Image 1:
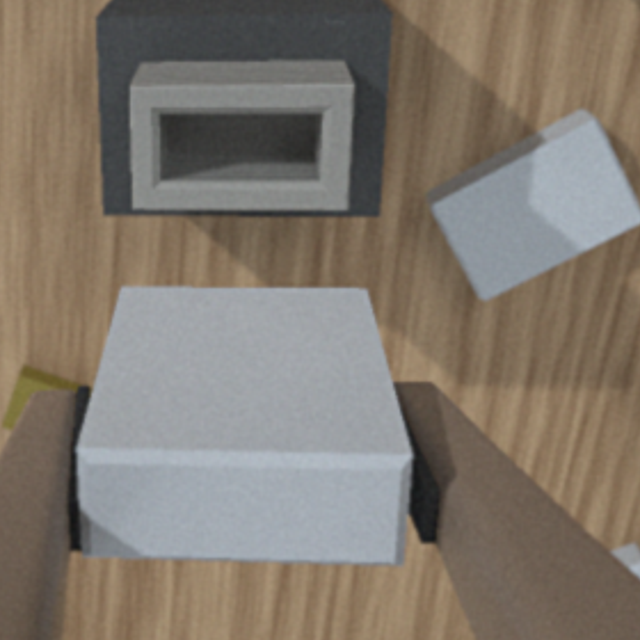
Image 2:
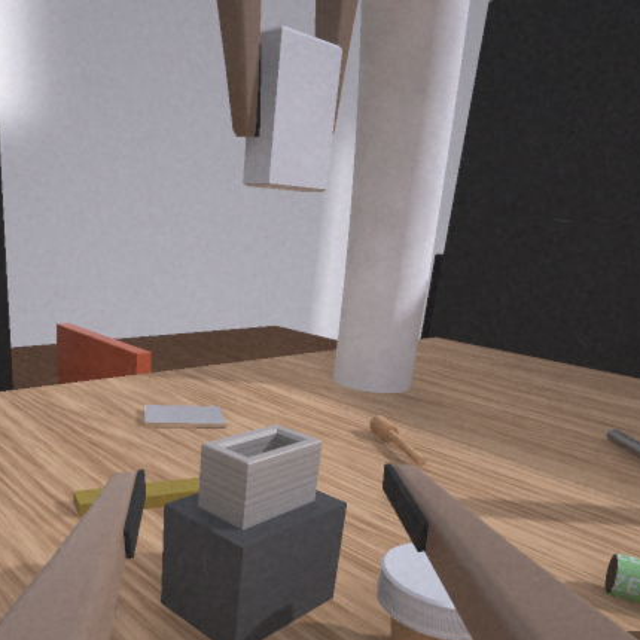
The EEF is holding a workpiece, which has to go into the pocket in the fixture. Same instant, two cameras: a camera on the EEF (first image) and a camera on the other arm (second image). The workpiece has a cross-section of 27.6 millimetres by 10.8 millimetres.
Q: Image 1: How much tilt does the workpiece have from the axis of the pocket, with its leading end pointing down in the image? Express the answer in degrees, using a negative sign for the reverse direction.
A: 0
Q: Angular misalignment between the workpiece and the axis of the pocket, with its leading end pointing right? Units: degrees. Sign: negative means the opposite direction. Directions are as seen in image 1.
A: 0
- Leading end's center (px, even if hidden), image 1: (242, 328)
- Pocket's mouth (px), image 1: (240, 149)
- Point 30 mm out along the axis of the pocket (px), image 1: (238, 195)
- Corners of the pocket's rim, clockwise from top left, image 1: (158, 115), (323, 114), (320, 183), (159, 183)
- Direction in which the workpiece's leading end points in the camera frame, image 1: [0.09, -0.39, 0.92]
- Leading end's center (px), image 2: (285, 189)
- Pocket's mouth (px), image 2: (263, 441)
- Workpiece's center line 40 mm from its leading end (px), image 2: (299, 41)
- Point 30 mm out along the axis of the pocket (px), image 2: (270, 360)
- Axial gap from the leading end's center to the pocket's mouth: 85 mm
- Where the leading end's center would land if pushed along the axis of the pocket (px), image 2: (262, 442)
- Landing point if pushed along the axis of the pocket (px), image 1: (244, 148)
